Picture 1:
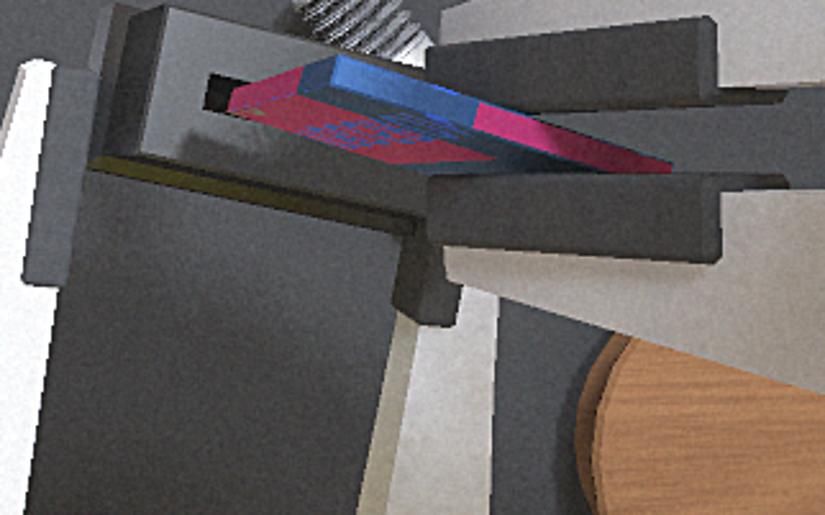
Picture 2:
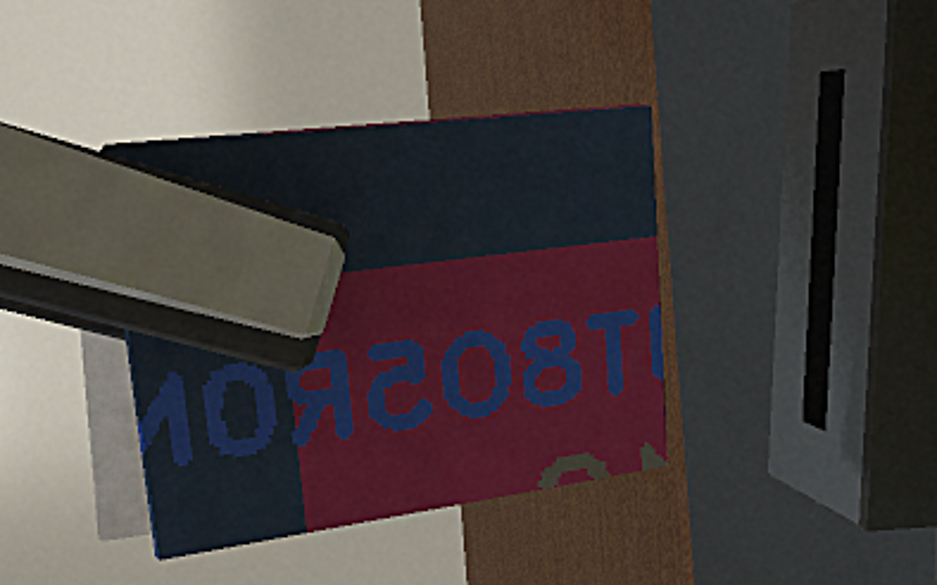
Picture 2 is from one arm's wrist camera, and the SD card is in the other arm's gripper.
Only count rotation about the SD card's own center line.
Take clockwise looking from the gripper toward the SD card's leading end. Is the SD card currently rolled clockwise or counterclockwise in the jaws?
clockwise

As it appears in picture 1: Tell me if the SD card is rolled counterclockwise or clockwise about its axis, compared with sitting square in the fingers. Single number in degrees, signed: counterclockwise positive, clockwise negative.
-18

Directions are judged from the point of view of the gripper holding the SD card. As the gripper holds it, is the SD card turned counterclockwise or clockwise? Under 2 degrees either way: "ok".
clockwise
